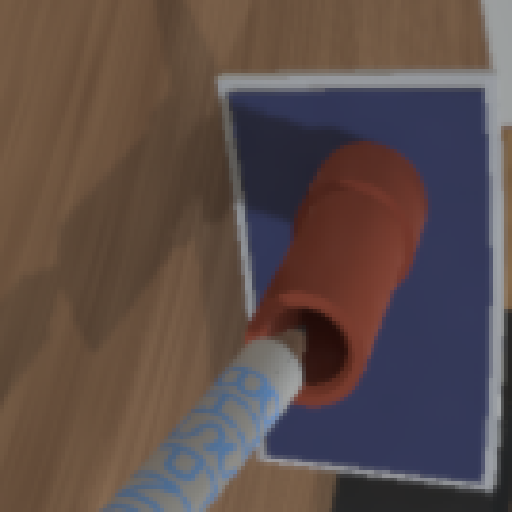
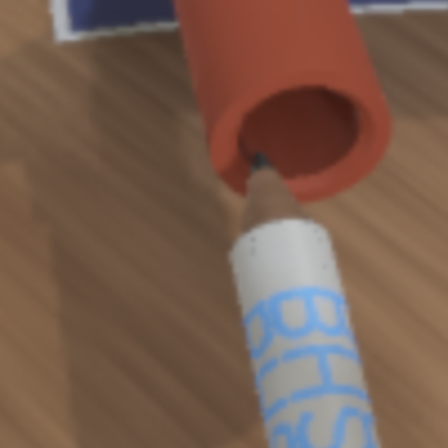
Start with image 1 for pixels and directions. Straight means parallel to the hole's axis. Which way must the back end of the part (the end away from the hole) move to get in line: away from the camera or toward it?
Toward it

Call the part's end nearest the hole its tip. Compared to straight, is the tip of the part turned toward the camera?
Yes

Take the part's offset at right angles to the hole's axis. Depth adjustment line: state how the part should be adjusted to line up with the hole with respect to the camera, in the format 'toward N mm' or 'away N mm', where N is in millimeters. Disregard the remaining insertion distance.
away 5.2 mm

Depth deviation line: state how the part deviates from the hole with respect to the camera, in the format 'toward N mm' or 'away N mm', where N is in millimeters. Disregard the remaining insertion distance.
toward 5.2 mm

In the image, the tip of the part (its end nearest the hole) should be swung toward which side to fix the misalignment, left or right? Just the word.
left

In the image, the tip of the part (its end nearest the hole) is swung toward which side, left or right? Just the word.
right
